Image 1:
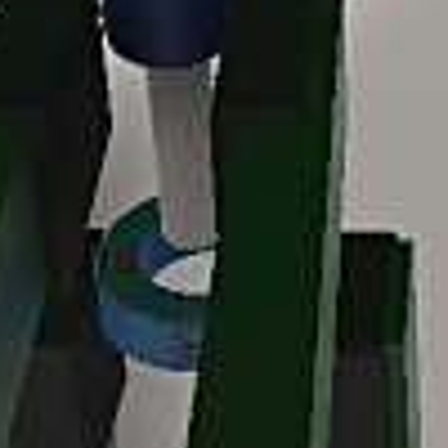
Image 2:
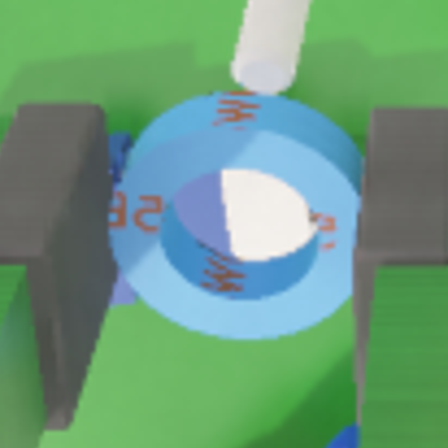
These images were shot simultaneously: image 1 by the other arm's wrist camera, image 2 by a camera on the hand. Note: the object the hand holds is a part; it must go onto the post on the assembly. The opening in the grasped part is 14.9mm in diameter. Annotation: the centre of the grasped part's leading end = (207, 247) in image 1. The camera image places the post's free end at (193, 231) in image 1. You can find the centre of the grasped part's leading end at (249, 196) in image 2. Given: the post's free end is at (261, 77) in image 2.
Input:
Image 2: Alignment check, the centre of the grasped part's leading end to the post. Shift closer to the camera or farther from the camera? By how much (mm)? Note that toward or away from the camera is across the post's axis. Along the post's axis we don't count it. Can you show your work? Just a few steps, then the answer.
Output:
Image 2: leading end at (249, 196), post at (261, 77)
Image 1: leading end at (207, 247), post at (193, 231)
Let g be the gap along the axis, d the offset away from image 2's camera, and s the offset to the right in image 2
s ≈ 1.4 mm
In image 2 it looks 11.3 mm out along the axis: 0.7 g + 0.71 d = 11.3
In image 1 it looks 1.9 mm out along the axis: 0.68 g - 0.74 d - 0.01 s = 1.9
Solving: g = 9.7 mm, d = 6.3 mm
Final answer: 6.3 mm closer

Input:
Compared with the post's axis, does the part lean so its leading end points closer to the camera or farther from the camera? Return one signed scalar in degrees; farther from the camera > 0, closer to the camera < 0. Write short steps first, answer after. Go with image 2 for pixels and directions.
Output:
If it were straight, the part would be seen about 49° from end-on
It's seen about 37° from end-on
Its rear end leans 49 - 37 = 12° closer to the camera, so its leading end points farther from the camera
Final answer: 12
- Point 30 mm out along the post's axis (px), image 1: (210, 422)
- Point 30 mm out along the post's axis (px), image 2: (203, 326)
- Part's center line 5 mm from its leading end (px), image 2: (241, 228)
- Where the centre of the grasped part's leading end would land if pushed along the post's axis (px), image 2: (265, 123)
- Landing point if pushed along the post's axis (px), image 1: (202, 183)
